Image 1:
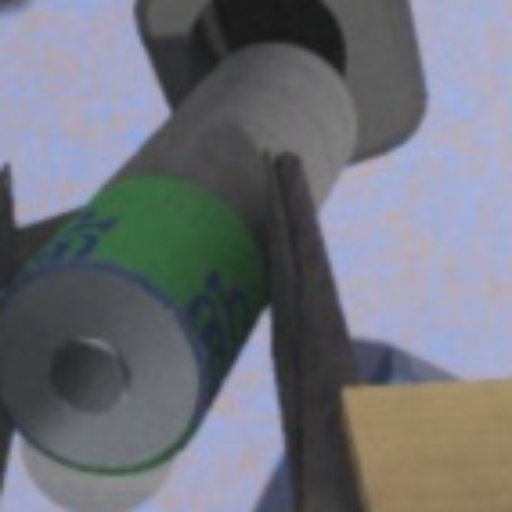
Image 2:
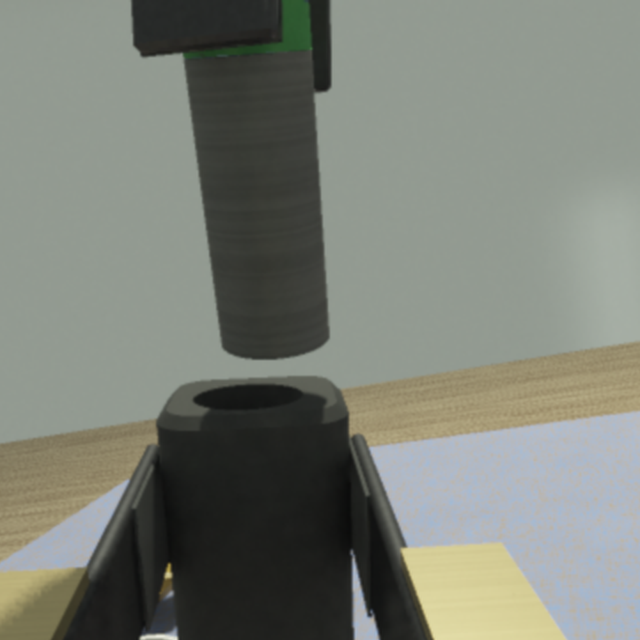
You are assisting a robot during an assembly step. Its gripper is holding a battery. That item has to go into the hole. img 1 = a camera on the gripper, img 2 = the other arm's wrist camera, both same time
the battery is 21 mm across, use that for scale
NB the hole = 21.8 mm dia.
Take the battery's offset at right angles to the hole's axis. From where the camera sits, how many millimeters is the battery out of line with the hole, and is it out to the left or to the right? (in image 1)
3 mm, to the right
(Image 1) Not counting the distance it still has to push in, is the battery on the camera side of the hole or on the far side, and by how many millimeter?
On the far side, 5 mm.
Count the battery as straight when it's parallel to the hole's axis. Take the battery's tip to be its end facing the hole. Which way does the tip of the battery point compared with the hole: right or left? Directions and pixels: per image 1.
Right
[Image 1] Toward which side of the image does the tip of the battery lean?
Right
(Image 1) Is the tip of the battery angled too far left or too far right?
Too far right
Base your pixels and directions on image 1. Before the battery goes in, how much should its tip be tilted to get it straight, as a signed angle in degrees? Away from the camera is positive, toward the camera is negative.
+3°
